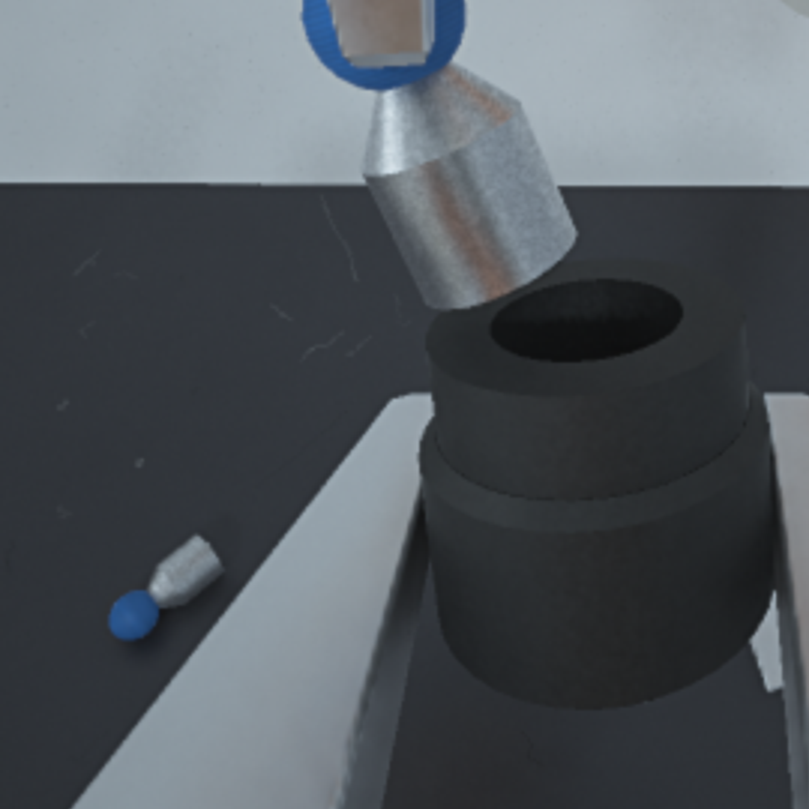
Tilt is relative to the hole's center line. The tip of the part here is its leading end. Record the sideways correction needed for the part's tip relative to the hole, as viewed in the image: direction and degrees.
Left, 17°
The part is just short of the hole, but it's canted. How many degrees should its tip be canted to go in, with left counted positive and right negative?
+17°
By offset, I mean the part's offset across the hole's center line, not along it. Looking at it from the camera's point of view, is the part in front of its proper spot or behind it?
behind
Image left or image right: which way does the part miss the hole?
Image left
